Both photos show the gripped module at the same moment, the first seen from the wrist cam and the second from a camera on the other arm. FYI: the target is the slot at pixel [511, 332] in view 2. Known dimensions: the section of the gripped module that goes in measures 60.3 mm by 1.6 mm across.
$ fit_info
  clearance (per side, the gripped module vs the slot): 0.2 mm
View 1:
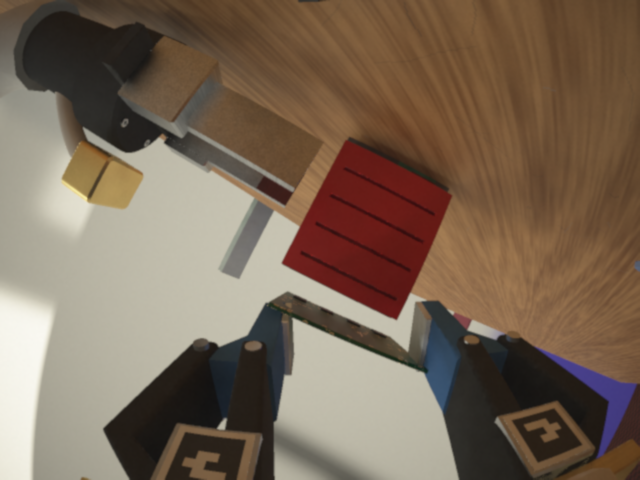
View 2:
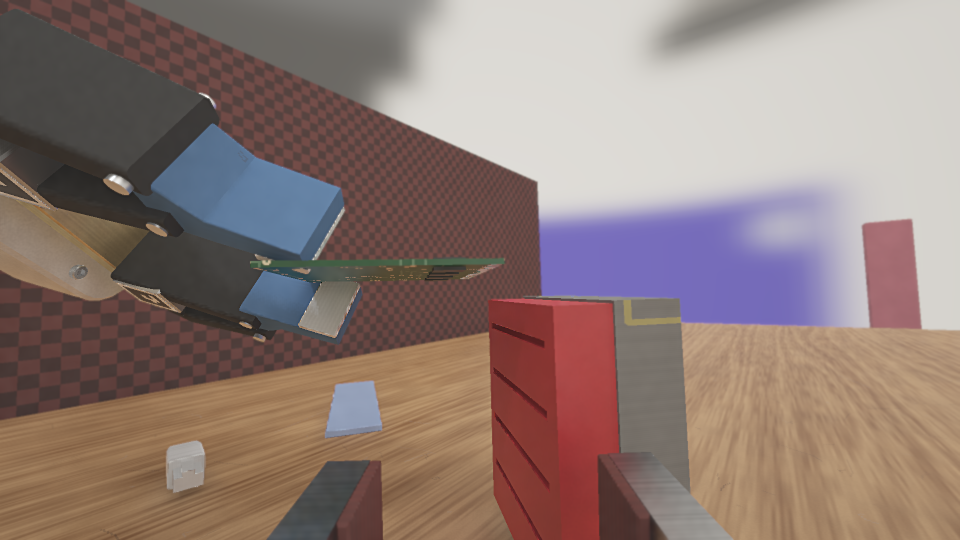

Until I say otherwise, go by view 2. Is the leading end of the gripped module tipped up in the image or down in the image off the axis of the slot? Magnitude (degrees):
0°
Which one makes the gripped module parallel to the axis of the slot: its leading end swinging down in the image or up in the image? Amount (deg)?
0°
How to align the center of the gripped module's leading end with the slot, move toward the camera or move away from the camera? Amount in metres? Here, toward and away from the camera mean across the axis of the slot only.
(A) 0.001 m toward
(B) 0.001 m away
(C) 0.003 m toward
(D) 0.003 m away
C
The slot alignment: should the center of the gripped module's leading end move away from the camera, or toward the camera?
Toward
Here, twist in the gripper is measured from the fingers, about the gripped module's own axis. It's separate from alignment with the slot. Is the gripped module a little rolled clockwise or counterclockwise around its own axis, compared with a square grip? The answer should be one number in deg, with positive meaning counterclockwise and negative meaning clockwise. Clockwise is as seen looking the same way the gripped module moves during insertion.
-25
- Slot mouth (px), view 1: x=349, y=276
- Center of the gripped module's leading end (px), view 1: x=338, y=315
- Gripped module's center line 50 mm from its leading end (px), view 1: x=347, y=333
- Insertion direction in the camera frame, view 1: [-0.01, 0.09, 1.00]
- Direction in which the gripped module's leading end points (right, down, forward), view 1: [-0.01, 0.09, 1.00]
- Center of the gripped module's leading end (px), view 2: x=482, y=271
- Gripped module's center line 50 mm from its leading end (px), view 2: x=331, y=273
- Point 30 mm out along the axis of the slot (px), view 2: x=423, y=337
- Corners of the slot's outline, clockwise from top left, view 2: x=492, y=323, x=543, y=340, x=543, y=348, x=492, y=327
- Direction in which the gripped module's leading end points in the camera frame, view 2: [0.98, -0.02, 0.20]
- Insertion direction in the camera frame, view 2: [0.98, -0.02, 0.20]
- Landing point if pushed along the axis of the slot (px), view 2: x=507, y=270
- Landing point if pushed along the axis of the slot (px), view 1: x=337, y=313
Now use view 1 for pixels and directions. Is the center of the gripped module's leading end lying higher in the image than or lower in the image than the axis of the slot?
Lower
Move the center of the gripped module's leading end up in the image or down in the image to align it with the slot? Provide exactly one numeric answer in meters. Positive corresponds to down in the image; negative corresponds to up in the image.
-0.021
